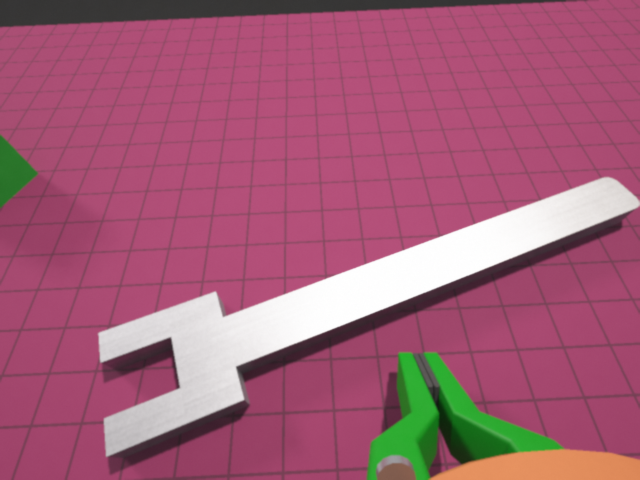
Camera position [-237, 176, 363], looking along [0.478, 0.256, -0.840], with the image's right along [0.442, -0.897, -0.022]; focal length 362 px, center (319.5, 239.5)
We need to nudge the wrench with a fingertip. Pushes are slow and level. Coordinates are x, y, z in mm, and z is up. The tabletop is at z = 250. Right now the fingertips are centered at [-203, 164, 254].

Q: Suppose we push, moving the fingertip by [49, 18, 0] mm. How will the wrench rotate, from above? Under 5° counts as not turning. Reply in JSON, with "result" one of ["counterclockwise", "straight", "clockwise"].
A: {"result": "counterclockwise"}

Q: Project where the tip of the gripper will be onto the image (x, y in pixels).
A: [411, 224]

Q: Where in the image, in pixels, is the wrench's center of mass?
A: [377, 290]

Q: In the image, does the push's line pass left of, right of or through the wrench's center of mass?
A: Right of it

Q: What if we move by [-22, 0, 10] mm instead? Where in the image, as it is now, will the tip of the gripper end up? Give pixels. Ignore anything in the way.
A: [395, 449]
